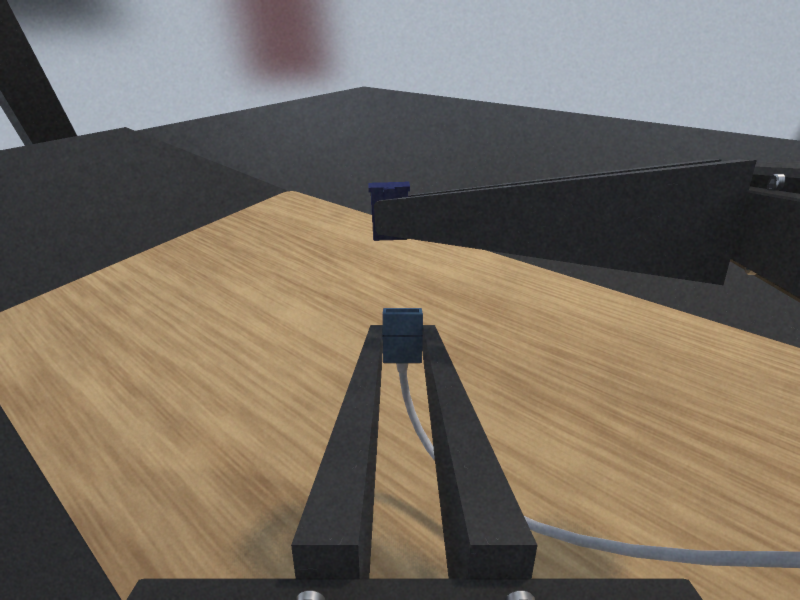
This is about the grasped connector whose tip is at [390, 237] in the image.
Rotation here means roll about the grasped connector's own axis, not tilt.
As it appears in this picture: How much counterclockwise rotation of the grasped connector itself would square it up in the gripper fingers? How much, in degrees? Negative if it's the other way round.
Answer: -26
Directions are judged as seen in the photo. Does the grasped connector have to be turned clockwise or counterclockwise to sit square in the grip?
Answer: Clockwise
